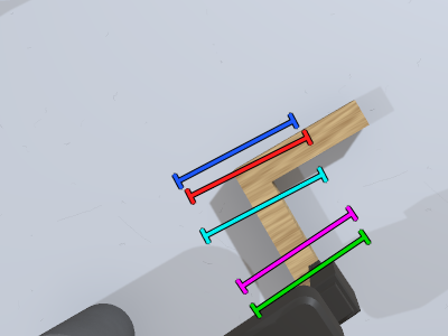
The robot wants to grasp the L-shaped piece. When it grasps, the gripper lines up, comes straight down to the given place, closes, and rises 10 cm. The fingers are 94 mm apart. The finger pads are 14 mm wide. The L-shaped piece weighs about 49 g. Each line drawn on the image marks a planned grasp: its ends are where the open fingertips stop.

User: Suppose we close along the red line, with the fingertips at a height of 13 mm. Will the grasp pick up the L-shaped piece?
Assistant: No.
